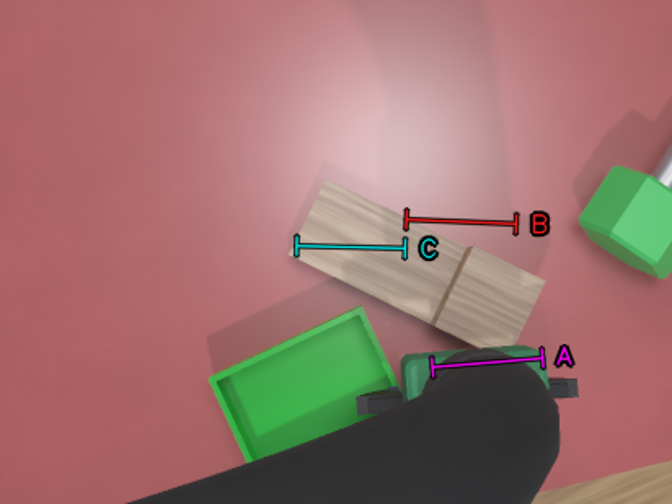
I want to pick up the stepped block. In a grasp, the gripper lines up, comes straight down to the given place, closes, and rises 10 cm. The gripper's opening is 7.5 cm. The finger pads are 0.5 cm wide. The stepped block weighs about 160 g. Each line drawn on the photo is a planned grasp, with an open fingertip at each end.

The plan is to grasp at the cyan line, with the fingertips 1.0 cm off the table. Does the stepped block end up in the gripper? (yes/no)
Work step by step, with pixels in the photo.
Open fingertips: (296, 245) and (405, 248)
Way in: a finger hits the stepped block at (406, 253).
Answer: no
